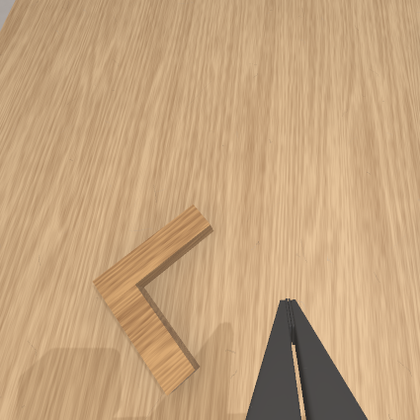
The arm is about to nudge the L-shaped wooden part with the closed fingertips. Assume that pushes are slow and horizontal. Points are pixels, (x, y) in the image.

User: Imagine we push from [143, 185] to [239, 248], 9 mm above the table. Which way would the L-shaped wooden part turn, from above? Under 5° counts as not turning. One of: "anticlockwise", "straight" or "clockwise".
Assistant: clockwise
